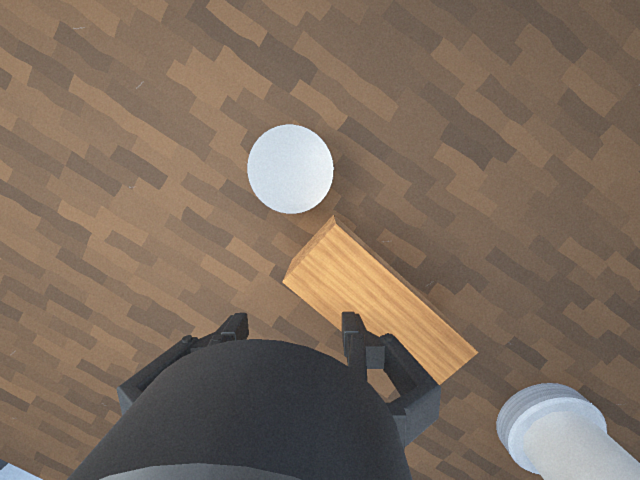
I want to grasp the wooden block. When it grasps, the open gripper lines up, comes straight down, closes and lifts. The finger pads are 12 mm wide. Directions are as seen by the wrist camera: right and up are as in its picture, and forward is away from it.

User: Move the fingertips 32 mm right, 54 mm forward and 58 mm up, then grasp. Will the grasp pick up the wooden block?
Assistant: No

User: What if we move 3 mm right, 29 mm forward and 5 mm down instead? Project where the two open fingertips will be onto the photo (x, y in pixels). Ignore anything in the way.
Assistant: (263, 318) and (342, 317)

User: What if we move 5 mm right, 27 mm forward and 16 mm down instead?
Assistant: (266, 333) and (346, 332)

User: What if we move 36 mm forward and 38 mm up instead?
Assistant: (261, 257) and (337, 256)

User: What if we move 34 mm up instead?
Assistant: (248, 268) and (341, 266)

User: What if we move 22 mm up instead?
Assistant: (248, 287) and (341, 286)

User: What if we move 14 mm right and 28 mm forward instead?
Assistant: (278, 311) and (357, 310)

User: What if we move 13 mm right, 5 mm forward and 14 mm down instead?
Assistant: (271, 343) and (362, 342)

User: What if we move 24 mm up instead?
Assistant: (248, 284) and (341, 283)
